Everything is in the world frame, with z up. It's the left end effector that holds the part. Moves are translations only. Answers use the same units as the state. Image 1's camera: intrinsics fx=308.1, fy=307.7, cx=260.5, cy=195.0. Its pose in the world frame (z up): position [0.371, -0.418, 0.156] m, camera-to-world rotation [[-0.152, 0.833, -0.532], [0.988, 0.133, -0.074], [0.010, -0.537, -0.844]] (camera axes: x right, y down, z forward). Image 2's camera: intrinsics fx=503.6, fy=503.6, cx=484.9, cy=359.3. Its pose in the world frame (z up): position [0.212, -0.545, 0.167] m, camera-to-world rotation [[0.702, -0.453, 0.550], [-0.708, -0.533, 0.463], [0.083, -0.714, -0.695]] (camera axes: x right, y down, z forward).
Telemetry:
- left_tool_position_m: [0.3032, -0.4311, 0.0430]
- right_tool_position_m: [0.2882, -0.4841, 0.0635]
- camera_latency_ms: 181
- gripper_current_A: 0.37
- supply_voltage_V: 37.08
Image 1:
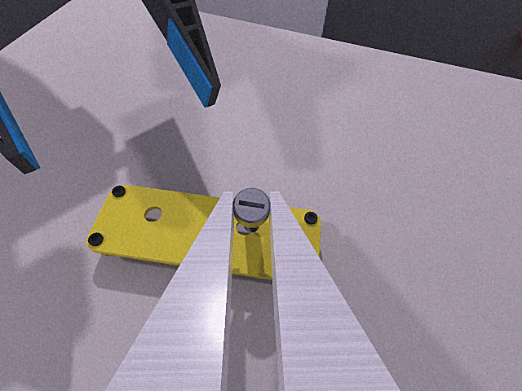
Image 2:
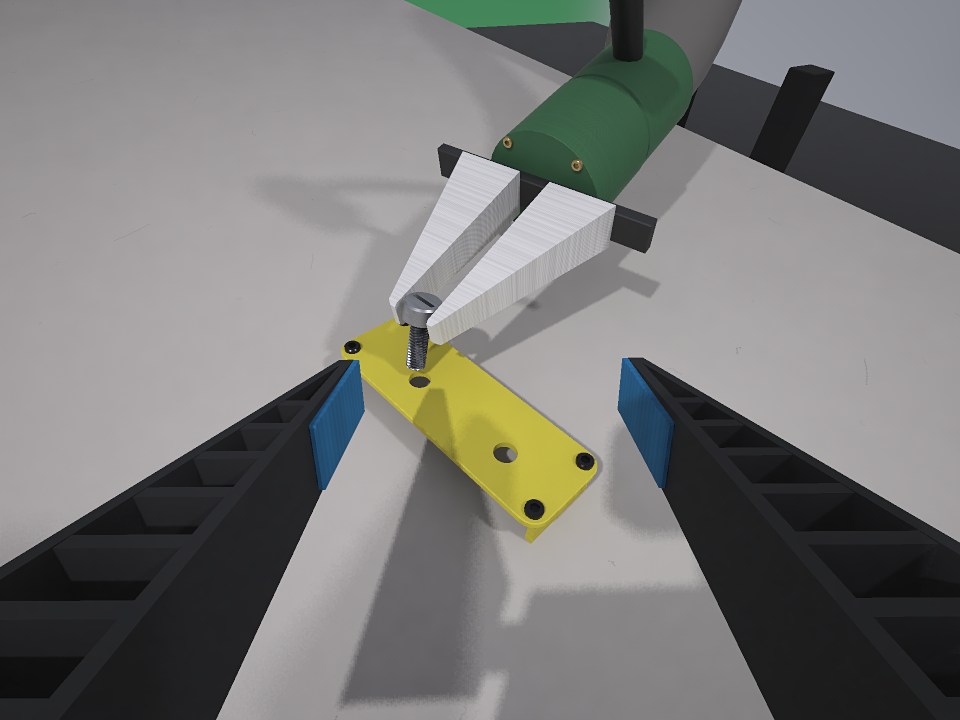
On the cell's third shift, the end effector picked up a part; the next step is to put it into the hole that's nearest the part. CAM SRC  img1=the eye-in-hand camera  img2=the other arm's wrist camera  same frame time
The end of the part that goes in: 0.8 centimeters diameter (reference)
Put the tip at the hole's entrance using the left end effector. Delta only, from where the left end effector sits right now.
[-0.0008, -0.0037, -0.0049]
